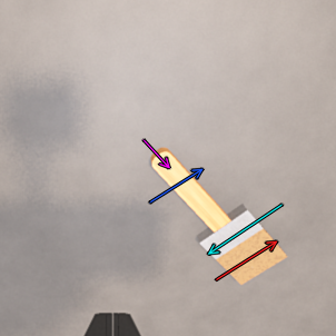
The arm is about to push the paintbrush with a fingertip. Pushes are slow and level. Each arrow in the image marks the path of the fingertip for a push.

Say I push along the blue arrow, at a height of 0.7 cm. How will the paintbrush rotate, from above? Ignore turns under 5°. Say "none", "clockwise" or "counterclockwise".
clockwise

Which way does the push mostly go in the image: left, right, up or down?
right

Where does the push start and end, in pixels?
From [150, 202] to [202, 169]
